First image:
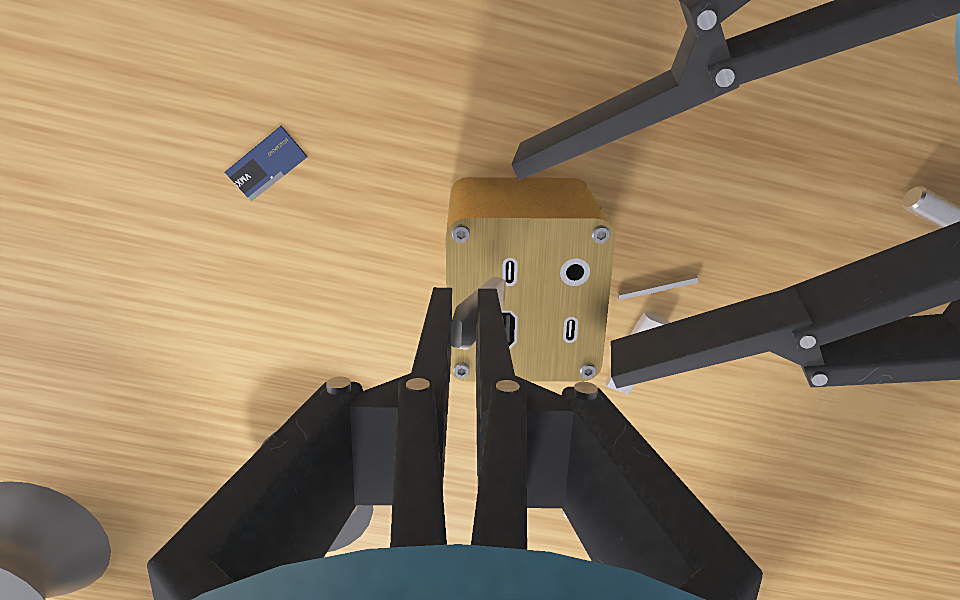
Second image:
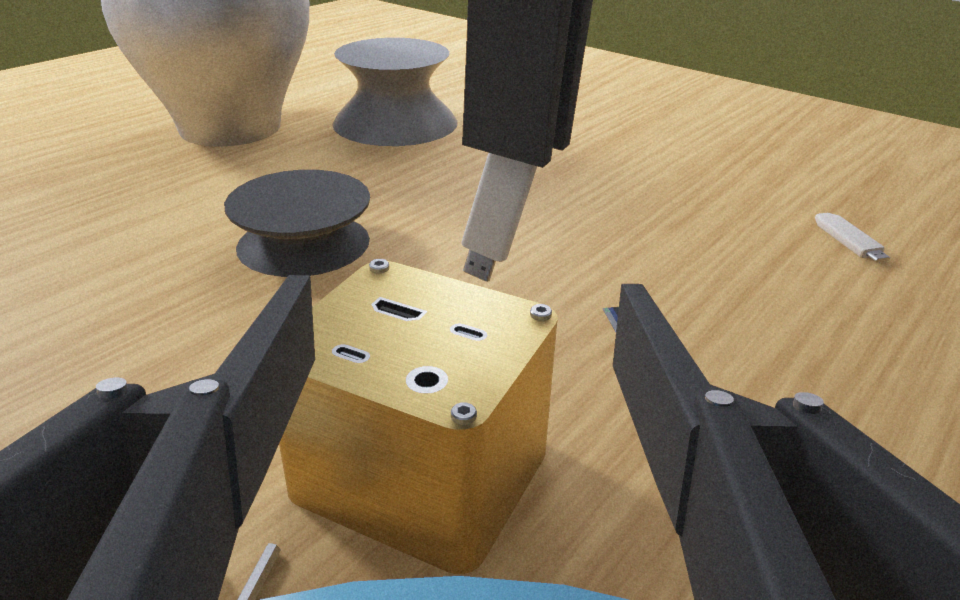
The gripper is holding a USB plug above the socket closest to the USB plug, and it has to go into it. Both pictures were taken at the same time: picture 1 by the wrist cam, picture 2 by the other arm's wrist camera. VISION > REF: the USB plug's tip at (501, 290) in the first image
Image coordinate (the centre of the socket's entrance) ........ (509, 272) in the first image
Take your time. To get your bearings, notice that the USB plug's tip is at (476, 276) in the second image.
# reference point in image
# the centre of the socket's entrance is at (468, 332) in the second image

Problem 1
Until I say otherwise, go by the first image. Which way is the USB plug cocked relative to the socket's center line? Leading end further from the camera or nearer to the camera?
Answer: Further
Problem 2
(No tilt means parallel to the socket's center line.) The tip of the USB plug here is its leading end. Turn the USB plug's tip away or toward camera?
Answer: toward
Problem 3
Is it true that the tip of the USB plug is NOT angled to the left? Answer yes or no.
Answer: yes
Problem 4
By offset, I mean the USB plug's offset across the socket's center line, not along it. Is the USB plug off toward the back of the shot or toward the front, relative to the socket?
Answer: Toward the front
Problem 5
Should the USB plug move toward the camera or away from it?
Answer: away
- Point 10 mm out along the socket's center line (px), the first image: (511, 283)
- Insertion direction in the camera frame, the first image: [-0.01, -0.43, 0.90]
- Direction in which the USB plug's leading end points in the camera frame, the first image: [0.30, -0.27, 0.92]
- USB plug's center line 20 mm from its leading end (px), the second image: (497, 207)
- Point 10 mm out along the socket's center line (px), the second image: (468, 302)
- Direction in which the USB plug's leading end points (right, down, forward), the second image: [-0.29, 0.90, 0.33]
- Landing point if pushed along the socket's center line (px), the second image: (475, 325)
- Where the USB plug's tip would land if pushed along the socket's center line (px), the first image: (500, 271)
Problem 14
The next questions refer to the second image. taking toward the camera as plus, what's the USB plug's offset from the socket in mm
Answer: -3.1 mm
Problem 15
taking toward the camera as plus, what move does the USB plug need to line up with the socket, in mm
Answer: +3.1 mm
